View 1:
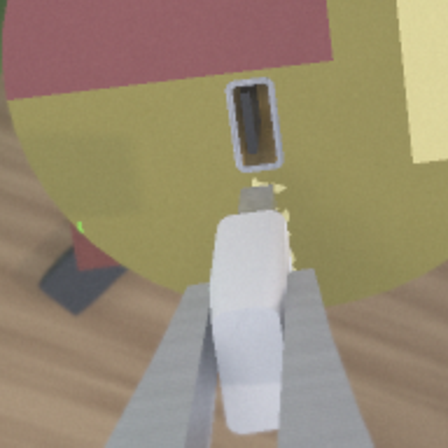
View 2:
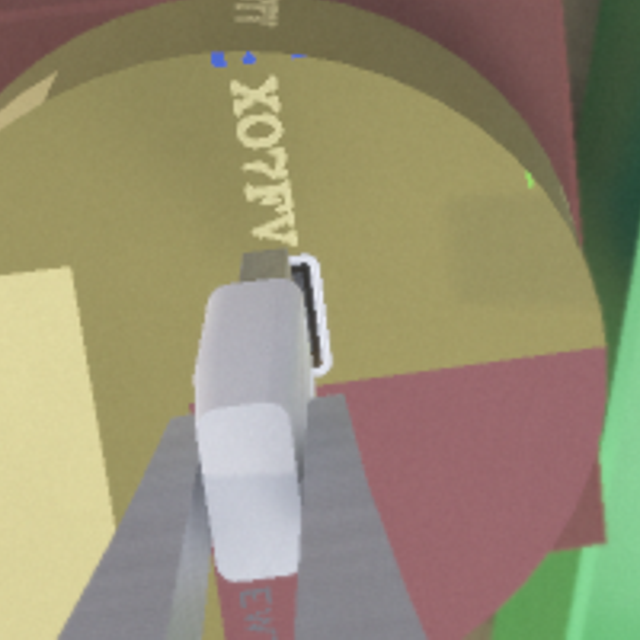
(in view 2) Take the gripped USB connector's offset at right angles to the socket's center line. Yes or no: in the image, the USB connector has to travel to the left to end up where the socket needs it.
No
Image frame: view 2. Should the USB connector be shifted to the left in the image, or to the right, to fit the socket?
It should be shifted to the right.
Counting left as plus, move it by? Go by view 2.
-2.2 mm
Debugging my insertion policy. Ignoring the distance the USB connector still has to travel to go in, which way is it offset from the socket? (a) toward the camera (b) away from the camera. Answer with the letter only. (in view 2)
a
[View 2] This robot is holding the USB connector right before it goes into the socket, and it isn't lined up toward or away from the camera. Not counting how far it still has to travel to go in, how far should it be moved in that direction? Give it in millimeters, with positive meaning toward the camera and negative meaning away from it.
-8.5 mm
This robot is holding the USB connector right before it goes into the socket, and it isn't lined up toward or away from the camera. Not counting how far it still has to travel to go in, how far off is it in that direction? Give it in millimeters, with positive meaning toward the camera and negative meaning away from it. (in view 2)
+8.5 mm
